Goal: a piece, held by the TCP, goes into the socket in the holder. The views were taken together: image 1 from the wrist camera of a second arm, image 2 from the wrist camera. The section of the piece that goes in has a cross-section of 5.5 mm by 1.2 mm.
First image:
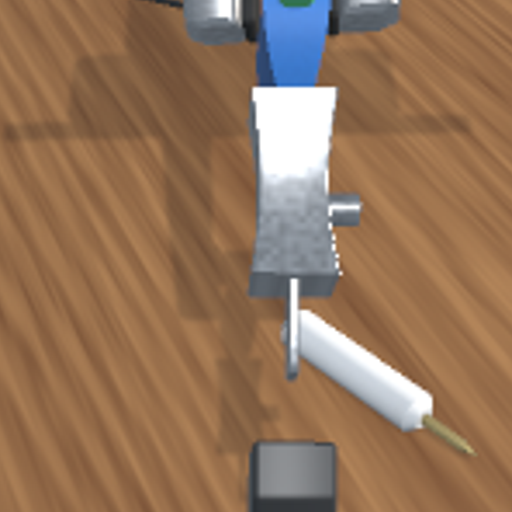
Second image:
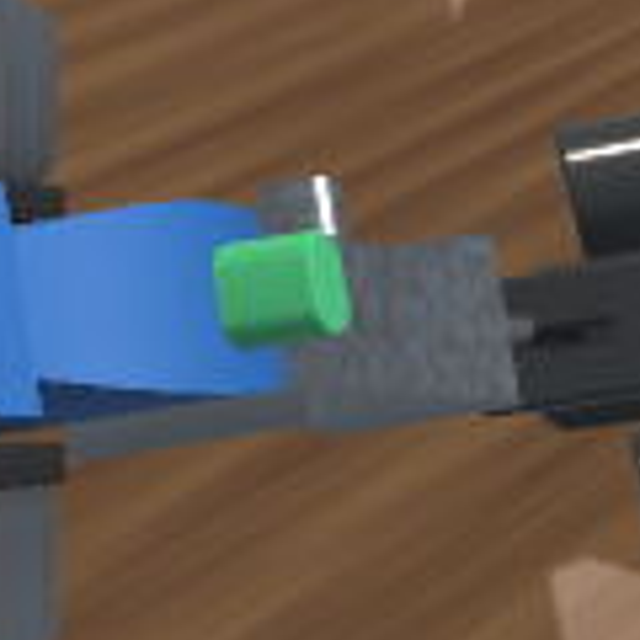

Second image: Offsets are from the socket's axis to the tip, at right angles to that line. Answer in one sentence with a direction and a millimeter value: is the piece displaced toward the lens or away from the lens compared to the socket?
It is displaced 1.1 mm away from the lens.
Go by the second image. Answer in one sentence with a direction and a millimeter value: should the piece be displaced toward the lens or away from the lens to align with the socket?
It should be displaced 1.1 mm toward the lens.
